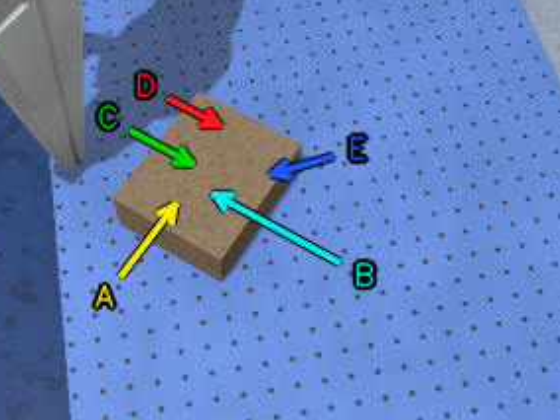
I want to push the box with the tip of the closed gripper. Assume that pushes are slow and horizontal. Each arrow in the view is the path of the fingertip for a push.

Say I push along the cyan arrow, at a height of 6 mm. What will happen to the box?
It slides along with almost no turn.
